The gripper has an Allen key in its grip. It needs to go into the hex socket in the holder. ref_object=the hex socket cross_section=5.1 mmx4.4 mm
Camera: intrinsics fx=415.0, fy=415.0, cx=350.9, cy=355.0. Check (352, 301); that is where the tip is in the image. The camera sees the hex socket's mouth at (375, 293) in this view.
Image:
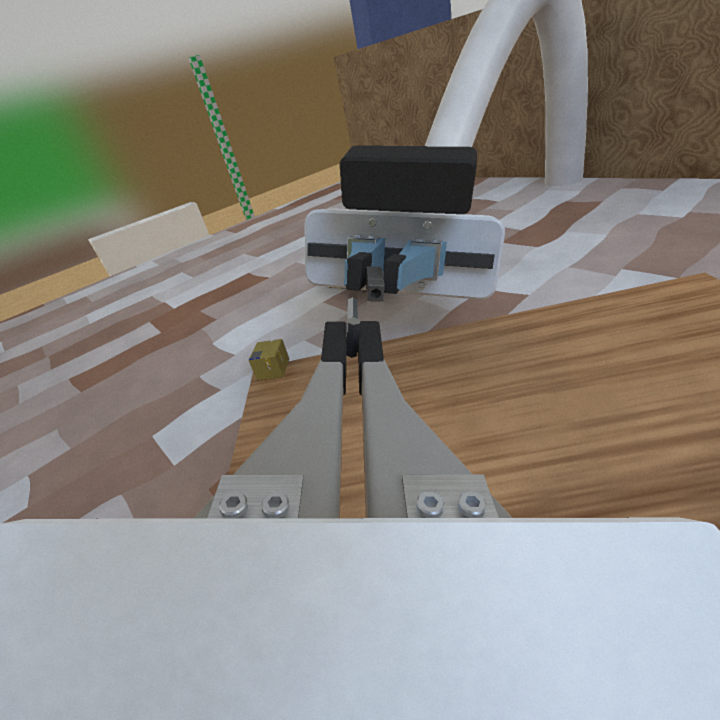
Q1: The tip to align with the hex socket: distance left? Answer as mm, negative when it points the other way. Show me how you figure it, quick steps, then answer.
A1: Tip at (352, 301), hex socket at (375, 293)
Gap along the axis ≈ 8.1 mm
Pushed straight in, it lands at (352, 293)
Its miss has a component of 23.2 px left
Scale that way ≈ 2.29 px/mm
Offset = 23.2 / 2.29 = 10.1 mm
Answer: -10.1
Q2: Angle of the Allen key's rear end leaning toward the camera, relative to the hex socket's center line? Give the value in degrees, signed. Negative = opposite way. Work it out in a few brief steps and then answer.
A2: If it were straight, the Allen key would be seen about 25° from end-on
It's seen about 30° from end-on
Its rear end leans 30 - 25 = 5° away from the camera, so its tip points toward the camera
Answer: -5
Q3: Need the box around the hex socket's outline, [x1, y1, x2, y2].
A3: [370, 288, 381, 298]
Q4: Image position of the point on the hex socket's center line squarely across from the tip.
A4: (376, 301)
